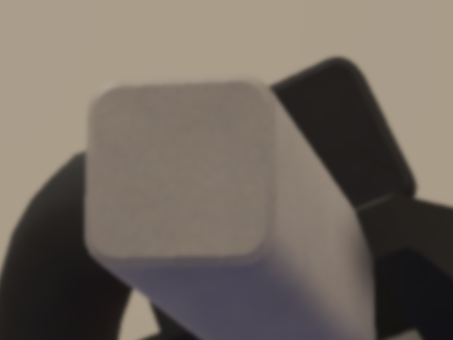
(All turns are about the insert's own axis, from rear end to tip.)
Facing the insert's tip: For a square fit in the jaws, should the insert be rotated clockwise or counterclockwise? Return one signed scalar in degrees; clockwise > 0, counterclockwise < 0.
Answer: -21
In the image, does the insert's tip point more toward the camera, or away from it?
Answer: Toward
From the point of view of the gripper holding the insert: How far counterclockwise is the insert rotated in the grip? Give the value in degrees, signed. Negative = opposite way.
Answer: 21
